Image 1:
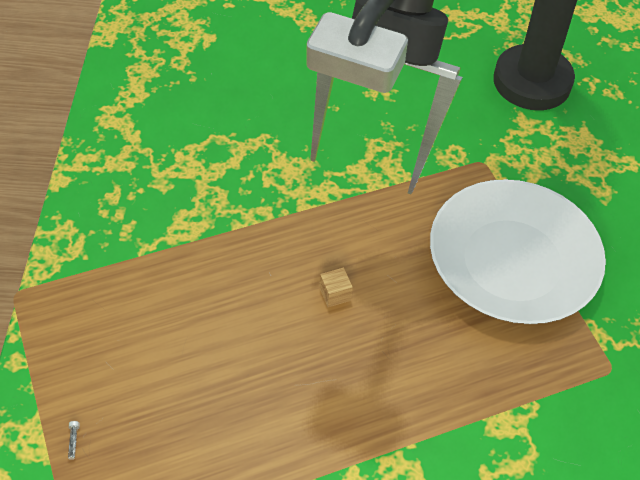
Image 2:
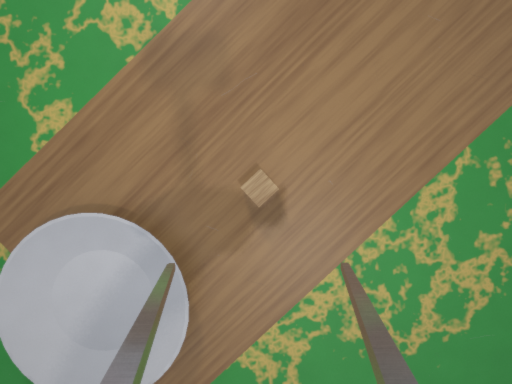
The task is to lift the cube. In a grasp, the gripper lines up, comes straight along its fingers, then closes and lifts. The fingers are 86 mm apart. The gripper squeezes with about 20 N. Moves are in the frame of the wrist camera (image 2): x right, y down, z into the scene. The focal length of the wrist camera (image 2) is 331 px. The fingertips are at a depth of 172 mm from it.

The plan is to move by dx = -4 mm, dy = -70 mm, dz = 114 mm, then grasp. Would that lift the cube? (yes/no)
no

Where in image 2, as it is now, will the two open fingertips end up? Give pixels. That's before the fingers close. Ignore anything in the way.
(202, 155) and (302, 154)
